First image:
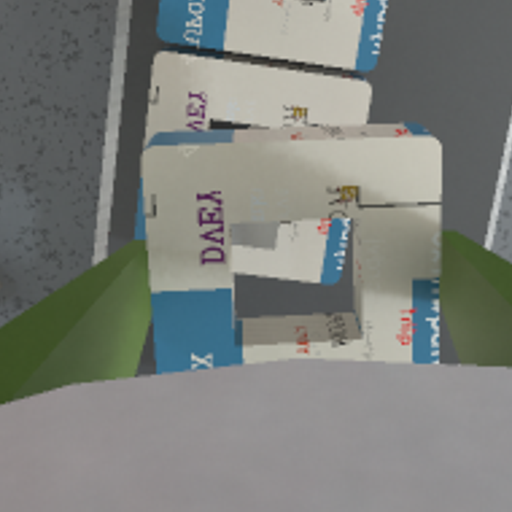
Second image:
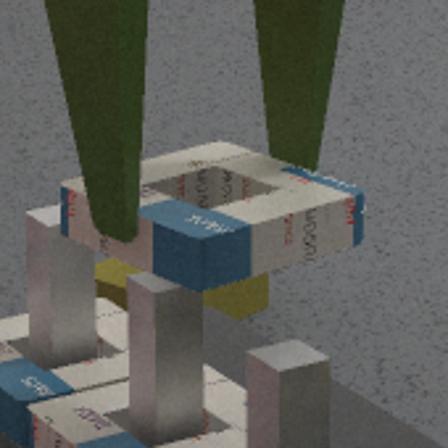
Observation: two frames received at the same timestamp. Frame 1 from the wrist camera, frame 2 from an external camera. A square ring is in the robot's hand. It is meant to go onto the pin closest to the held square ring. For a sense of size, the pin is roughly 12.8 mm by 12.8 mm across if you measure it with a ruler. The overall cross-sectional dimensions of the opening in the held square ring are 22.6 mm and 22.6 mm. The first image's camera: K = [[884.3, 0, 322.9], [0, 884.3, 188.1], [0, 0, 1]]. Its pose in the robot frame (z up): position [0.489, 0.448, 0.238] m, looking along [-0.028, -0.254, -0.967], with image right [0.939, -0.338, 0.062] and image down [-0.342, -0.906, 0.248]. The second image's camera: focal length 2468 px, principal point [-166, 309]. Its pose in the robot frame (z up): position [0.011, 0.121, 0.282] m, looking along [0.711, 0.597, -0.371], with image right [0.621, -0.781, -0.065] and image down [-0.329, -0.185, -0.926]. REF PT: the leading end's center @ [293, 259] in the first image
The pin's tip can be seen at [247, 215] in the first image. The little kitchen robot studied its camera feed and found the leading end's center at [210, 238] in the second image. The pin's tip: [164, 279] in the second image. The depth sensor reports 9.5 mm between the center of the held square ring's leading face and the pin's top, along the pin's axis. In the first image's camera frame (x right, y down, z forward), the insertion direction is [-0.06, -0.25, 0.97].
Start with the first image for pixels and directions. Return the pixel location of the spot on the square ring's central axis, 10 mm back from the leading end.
[296, 277]

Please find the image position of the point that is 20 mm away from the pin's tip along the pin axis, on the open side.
[244, 247]

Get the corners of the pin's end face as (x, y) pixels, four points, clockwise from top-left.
[218, 179], [284, 188], [275, 250], [210, 241]

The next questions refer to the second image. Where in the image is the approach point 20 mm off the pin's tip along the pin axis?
[163, 197]

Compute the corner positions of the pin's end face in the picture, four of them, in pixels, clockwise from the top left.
[126, 275], [174, 265], [202, 282], [154, 293]

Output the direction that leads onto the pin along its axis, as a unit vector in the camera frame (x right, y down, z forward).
[0.06, 0.93, 0.37]

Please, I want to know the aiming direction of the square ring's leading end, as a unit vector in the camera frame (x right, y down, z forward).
[0.04, 0.93, 0.36]

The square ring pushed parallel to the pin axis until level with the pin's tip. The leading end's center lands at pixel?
[210, 277]

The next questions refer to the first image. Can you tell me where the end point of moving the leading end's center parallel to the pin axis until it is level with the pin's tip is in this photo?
[291, 243]

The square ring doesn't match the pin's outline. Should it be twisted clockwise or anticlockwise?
clockwise

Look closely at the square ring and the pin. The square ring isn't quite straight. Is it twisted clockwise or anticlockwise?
anticlockwise

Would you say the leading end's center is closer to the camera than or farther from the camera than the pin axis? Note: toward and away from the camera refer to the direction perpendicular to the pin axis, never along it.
farther

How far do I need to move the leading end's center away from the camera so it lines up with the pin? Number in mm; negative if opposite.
-6.0

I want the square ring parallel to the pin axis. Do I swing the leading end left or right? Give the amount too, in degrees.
right, 1.3°

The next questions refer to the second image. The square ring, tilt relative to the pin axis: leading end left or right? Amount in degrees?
left, 1.1°
